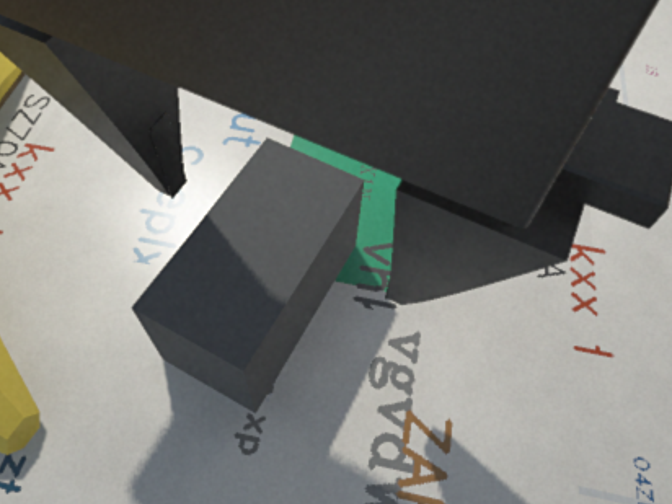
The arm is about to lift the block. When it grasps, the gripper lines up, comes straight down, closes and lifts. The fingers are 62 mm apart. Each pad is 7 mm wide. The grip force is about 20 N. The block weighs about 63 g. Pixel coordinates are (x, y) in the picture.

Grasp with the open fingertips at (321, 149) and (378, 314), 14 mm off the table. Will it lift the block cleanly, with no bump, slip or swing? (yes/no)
no
